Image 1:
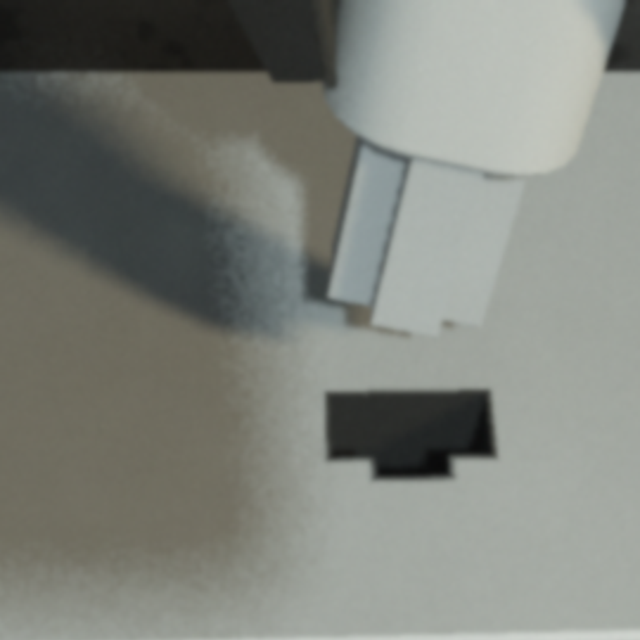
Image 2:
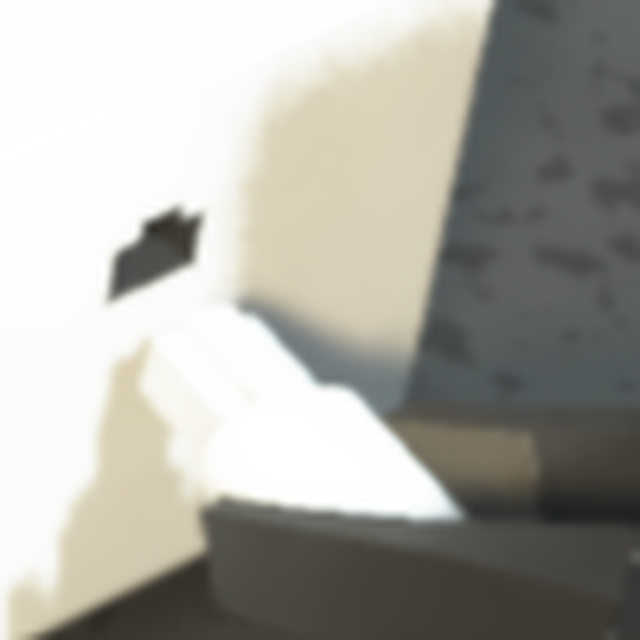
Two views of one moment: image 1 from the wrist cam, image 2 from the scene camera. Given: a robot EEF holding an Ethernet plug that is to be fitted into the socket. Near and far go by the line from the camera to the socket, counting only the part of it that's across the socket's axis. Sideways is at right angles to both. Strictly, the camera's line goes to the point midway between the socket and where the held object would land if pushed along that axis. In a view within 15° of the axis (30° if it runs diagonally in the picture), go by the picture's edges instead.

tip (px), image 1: (405, 287)
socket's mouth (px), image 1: (410, 424)
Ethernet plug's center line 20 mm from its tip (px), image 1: (467, 52)
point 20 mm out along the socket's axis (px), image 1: (414, 203)
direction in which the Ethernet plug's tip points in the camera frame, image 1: [-0.24, 0.63, 0.74]
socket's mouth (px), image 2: (154, 257)
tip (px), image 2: (195, 351)
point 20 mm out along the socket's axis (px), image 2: (296, 366)
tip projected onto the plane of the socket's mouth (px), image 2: (146, 312)
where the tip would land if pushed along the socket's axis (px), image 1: (404, 361)

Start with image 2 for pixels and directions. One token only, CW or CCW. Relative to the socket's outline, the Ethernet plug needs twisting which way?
CCW

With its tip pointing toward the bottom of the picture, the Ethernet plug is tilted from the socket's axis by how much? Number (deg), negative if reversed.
-8

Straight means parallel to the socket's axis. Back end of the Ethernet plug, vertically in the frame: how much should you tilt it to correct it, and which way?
8°, up

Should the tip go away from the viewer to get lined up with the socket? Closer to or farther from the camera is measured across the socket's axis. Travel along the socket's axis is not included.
no

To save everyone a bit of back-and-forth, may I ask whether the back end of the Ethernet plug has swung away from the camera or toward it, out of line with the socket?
Toward

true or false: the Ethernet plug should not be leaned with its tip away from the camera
true

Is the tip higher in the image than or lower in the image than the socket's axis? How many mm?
lower, 5.0 mm

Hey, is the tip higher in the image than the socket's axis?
no
